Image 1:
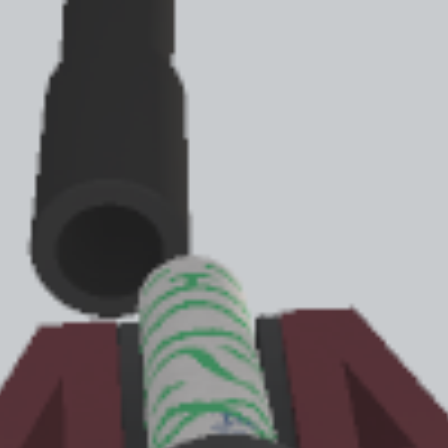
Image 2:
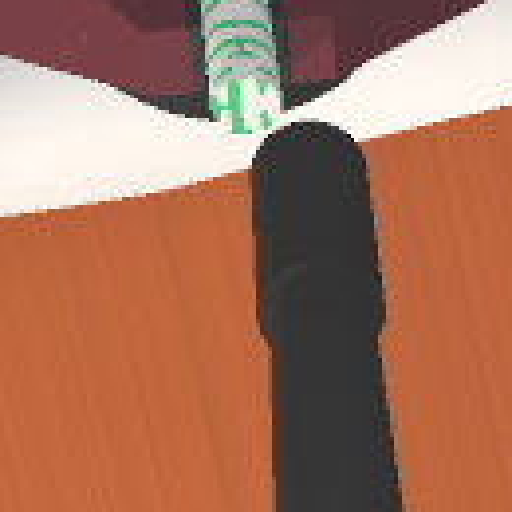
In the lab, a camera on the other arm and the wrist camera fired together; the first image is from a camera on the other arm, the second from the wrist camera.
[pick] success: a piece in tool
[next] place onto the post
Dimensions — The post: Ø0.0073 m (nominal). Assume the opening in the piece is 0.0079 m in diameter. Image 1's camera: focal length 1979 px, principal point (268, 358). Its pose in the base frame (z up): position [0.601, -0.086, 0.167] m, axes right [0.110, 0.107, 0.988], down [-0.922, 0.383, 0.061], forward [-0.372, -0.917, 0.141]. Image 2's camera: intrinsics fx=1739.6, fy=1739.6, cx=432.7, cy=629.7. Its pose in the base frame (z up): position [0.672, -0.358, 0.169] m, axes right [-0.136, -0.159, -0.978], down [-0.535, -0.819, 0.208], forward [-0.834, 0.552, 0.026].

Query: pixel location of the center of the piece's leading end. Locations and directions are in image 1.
(110, 252)
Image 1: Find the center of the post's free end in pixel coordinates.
(191, 307)
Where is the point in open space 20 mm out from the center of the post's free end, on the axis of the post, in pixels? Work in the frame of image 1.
(177, 214)
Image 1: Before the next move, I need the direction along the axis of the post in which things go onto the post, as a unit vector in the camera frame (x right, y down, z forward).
[0.09, 0.38, -0.92]
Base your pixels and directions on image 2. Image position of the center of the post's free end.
(247, 106)
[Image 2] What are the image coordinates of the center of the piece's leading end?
(309, 172)
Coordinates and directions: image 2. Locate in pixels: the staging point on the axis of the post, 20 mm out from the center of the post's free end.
(263, 241)
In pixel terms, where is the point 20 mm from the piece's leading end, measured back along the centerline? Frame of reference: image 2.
(319, 286)
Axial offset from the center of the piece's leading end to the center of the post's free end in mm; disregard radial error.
11.1 mm
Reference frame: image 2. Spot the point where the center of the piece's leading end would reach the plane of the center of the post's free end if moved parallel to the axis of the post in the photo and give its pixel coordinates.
(298, 99)
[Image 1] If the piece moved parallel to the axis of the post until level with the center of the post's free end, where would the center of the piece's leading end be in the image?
(112, 306)
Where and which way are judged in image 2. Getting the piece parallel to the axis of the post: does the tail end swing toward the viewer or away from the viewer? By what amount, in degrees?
11° away
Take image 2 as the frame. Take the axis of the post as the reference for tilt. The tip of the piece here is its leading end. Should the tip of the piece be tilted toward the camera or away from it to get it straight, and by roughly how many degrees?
Toward the camera, 11°
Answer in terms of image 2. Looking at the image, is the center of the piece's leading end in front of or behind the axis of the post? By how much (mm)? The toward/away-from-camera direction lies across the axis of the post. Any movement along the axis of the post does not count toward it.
0.1 mm in front
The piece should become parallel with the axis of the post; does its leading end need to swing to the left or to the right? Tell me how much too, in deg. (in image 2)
2° left
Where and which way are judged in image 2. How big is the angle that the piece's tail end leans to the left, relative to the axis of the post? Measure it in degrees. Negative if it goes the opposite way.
2
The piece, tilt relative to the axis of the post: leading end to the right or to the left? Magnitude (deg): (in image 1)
3° left
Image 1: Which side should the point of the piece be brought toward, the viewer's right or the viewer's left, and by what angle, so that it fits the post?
The viewer's right, 3°
